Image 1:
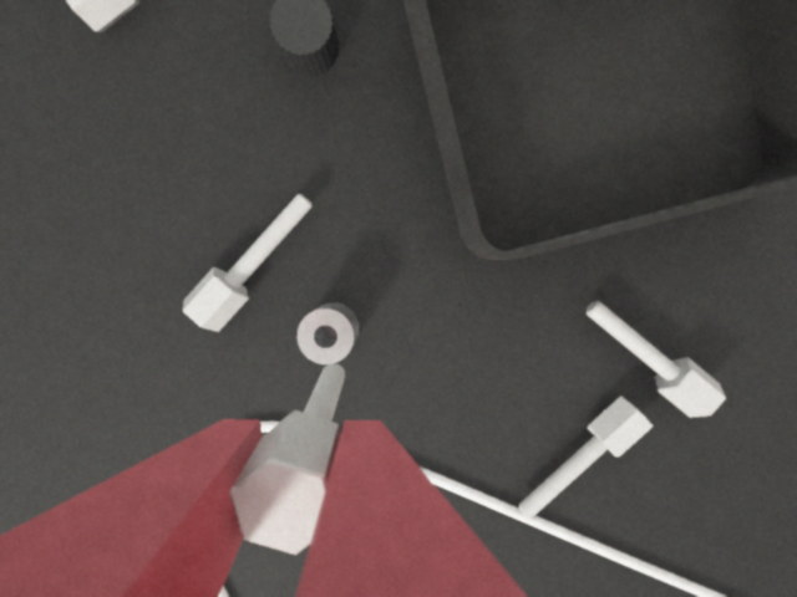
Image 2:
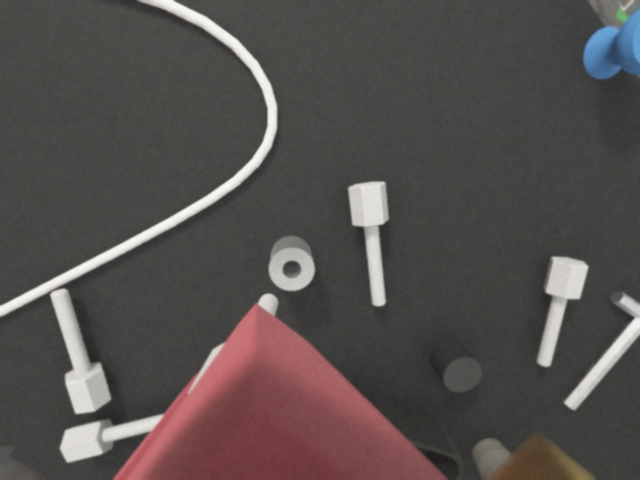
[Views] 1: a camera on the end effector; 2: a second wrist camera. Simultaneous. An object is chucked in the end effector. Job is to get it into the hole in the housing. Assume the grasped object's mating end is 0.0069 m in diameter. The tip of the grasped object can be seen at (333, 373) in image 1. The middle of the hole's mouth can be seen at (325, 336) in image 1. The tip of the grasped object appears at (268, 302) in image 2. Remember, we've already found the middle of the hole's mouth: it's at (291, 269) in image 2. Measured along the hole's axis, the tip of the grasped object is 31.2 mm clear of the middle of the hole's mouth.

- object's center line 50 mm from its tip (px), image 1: (299, 464)
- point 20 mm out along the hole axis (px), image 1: (315, 347)
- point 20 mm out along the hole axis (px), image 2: (292, 285)
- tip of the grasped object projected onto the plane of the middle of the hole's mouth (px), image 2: (272, 274)
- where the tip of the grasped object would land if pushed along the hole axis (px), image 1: (345, 352)
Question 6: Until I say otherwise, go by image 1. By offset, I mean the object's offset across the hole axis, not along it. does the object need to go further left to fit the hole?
yes
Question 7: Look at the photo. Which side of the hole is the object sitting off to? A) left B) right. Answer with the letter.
B
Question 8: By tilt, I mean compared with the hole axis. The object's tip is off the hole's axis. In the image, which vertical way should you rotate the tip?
Down
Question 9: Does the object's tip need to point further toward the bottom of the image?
Yes
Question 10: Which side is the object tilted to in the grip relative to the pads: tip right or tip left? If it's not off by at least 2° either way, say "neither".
neither
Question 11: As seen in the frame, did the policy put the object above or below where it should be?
Below
